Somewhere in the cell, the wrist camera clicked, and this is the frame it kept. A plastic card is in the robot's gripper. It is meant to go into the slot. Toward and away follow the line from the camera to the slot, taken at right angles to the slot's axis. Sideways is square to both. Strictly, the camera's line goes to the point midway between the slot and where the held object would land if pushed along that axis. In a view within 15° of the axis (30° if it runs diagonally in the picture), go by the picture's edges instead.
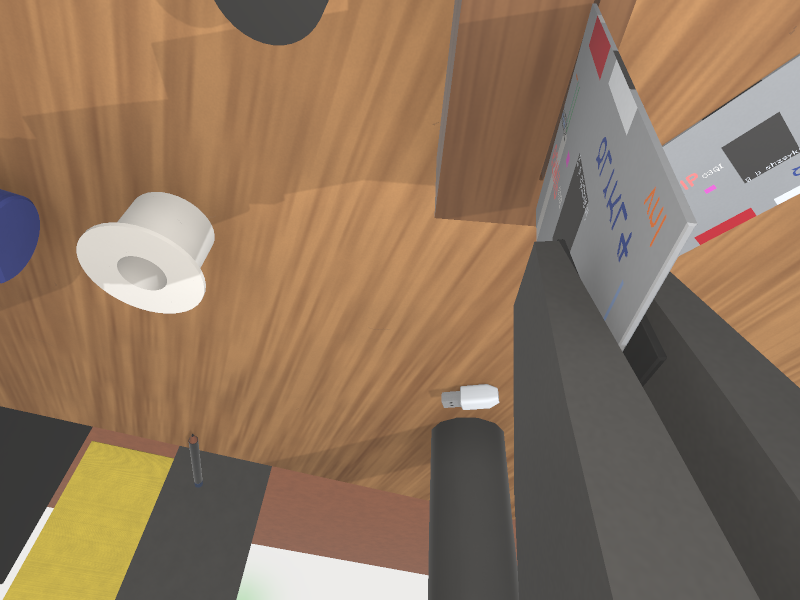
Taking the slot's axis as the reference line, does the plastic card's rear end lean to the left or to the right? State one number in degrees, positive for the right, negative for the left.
-4
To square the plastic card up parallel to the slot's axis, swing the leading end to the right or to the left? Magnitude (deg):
4 degrees left
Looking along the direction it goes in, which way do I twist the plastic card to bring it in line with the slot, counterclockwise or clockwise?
Twist it 2° clockwise.
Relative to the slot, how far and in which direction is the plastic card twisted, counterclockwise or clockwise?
It's twisted 2° counterclockwise.
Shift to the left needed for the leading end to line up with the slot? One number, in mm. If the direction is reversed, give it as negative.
-5.0
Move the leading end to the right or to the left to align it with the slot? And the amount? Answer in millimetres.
5.0 mm right
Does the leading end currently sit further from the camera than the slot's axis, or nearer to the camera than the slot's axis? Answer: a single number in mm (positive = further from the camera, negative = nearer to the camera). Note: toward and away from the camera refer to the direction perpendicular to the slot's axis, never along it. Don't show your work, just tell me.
7.3
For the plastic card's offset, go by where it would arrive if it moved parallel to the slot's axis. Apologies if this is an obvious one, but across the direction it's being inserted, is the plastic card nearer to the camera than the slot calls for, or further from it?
further
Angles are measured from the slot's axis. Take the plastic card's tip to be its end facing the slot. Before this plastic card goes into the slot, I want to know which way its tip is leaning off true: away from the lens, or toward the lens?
Away from the lens
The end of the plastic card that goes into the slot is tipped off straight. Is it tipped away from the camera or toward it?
away
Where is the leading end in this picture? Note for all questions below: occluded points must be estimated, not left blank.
[561, 122]
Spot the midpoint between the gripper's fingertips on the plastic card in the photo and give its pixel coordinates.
[568, 271]
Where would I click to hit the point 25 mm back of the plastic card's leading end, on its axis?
[567, 168]
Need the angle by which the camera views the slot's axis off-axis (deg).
26
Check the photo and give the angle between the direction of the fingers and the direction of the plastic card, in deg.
15
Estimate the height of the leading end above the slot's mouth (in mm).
1.4
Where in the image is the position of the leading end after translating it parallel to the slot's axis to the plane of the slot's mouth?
[560, 120]
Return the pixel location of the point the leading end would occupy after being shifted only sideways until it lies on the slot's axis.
[571, 88]
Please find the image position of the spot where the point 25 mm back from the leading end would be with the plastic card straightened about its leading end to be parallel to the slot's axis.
[579, 174]
